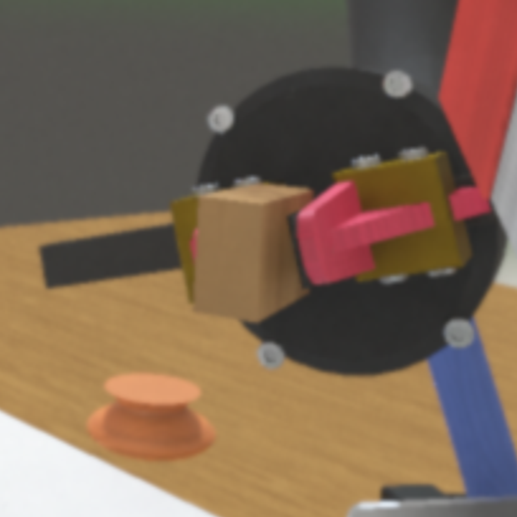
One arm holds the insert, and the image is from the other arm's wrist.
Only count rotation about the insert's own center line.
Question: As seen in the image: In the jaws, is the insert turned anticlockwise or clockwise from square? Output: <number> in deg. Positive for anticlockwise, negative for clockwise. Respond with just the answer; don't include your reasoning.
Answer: -15
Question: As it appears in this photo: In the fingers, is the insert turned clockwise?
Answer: yes
